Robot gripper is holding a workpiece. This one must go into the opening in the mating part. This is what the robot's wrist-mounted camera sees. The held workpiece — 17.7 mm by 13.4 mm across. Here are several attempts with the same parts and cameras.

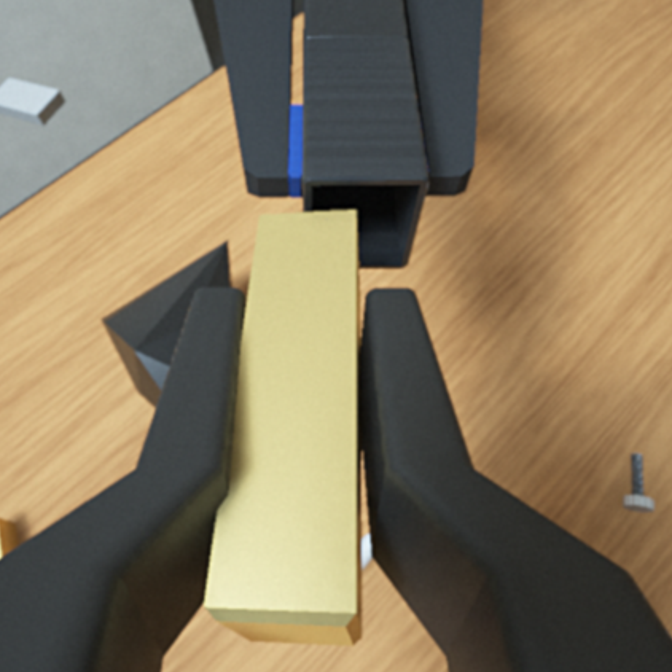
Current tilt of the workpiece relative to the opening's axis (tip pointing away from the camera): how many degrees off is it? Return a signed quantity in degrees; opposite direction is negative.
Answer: 6
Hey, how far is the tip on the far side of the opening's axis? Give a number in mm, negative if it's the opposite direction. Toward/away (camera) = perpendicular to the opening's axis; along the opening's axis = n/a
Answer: 0.6
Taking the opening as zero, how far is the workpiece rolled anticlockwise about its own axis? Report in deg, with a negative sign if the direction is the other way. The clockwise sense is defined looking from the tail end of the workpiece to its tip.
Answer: 6
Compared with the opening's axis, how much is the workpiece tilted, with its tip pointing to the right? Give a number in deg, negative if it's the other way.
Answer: 2
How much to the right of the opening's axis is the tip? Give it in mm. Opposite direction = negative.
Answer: -7.2
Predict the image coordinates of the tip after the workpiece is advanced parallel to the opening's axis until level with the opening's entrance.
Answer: (313, 233)
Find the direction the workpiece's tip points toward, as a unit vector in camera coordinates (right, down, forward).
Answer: [0.05, -0.81, 0.58]

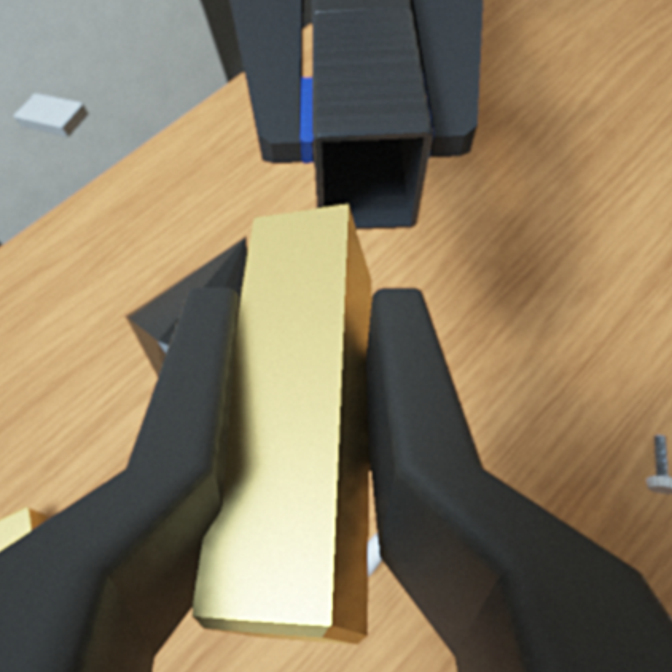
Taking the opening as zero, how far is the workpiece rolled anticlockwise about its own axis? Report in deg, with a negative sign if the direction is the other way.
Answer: 13
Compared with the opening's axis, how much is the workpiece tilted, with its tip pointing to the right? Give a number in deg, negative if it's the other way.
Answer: 4
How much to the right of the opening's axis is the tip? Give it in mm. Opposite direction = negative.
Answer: -8.5
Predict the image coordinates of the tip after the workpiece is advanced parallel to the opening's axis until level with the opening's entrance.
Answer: (316, 187)
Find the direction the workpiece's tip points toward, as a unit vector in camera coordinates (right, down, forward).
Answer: [0.07, -0.85, 0.52]

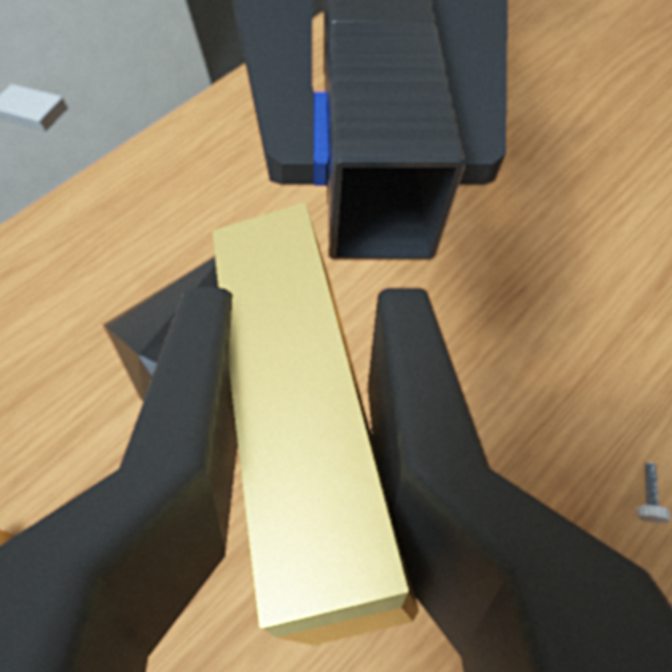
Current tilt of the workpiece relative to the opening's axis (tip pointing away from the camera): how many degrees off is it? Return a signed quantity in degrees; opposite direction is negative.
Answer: 3
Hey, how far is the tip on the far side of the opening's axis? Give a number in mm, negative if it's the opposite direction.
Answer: 3.6
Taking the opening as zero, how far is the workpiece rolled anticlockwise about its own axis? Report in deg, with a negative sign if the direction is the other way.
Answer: 13
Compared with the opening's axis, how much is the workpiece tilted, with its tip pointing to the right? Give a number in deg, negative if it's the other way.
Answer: -11
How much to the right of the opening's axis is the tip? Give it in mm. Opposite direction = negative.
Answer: -17.3
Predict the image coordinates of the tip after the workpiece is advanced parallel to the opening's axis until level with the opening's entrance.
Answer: (275, 237)
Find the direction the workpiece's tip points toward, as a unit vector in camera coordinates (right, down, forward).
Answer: [-0.18, -0.80, 0.57]

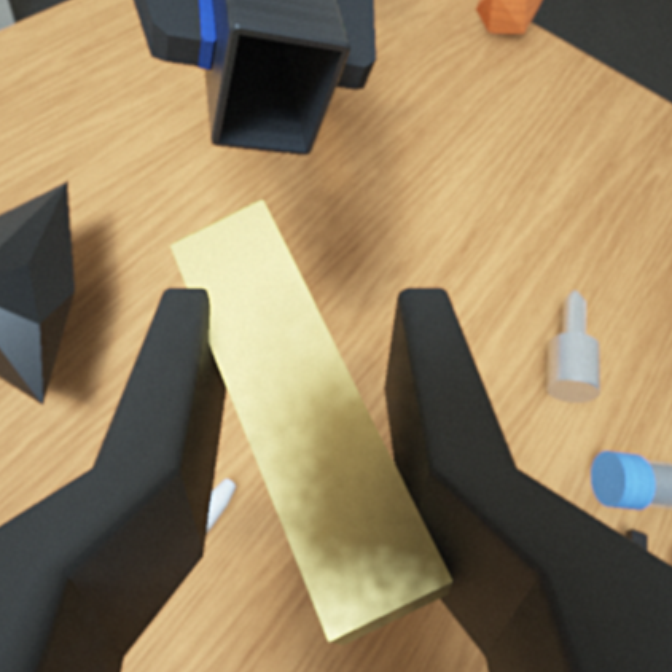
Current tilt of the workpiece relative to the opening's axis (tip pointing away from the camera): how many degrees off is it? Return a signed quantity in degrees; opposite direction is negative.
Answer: -5
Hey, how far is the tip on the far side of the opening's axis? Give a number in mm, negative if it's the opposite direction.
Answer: 6.9
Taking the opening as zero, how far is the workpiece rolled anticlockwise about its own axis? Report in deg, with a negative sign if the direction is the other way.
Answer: 28
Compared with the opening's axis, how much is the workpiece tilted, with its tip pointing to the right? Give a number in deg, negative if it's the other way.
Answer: -15
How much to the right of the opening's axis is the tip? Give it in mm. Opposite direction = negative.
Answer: -9.2
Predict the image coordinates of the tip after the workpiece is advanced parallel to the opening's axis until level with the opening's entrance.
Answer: (223, 141)
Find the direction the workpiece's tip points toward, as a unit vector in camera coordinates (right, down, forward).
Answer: [-0.41, -0.83, 0.37]

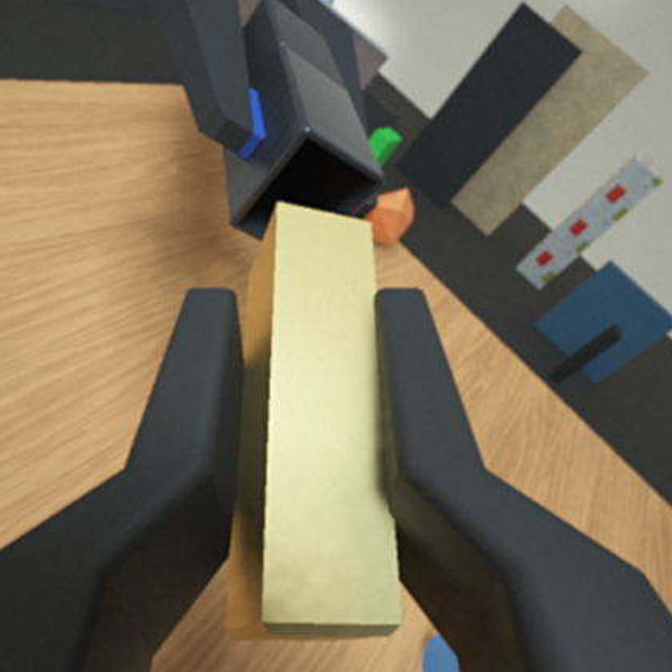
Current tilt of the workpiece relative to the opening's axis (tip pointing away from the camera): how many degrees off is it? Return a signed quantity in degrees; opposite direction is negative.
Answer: -9
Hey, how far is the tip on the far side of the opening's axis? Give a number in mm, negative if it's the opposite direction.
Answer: -2.0
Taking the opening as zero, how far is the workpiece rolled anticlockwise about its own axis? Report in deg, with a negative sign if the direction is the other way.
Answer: 22
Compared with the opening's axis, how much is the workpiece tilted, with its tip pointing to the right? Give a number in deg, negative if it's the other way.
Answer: 10
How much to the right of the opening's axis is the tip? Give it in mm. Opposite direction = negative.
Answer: -1.7
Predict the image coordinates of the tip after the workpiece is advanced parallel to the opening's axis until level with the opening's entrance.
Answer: (294, 196)
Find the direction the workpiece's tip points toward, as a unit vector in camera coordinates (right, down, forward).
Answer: [0.00, -0.85, 0.52]

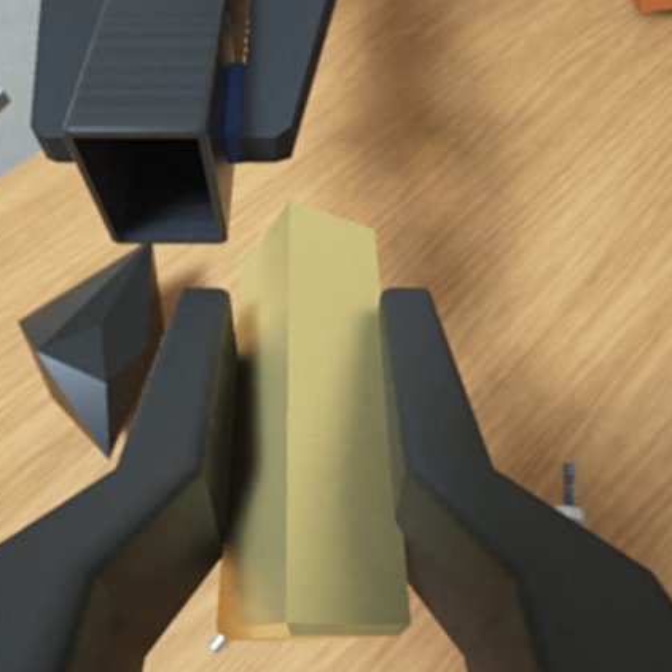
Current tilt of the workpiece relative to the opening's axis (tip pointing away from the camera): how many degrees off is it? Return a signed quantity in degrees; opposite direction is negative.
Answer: 0
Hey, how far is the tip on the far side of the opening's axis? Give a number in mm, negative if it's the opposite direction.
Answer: 6.7
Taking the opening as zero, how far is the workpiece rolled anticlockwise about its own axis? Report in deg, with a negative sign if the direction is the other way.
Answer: -28
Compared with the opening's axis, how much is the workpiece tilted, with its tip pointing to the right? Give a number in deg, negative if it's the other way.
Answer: 0
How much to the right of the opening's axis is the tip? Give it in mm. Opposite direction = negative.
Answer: 21.5
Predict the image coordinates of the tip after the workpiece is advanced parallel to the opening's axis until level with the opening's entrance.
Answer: (303, 243)
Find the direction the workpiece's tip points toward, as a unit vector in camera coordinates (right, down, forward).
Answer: [-0.01, -0.86, 0.52]

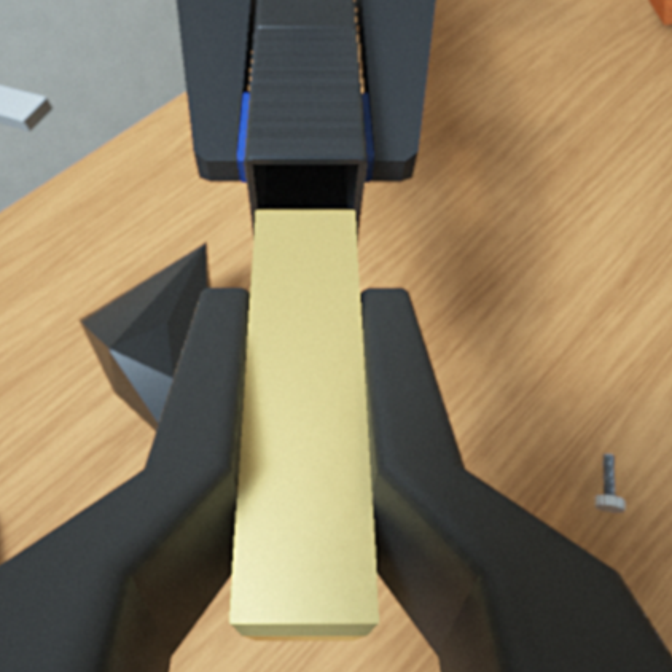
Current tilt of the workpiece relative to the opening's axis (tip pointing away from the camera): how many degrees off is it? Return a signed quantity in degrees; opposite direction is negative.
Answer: 0
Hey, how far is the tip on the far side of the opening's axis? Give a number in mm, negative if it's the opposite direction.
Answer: 0.0
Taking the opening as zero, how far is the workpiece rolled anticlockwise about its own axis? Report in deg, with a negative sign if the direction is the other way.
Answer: 0
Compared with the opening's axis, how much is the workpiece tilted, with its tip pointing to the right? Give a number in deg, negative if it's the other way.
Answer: 0
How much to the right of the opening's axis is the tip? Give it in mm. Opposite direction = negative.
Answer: 0.0
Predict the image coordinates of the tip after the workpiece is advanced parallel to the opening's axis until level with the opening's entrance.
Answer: (305, 211)
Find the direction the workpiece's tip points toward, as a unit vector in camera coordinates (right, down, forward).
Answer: [0.00, -0.85, 0.52]
